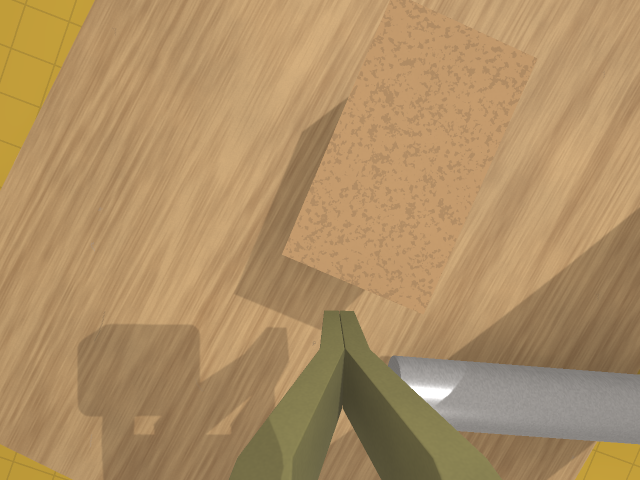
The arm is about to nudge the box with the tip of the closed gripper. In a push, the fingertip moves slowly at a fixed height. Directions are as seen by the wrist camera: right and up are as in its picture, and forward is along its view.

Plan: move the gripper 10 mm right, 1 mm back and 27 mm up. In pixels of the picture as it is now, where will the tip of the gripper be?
(365, 263)

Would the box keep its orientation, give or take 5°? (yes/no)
yes

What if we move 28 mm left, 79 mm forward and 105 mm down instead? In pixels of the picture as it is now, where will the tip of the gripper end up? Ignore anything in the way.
(285, 475)

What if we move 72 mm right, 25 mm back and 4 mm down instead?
(580, 371)

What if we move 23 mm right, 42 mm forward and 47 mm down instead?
(380, 409)

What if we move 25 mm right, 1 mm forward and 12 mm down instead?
(405, 367)
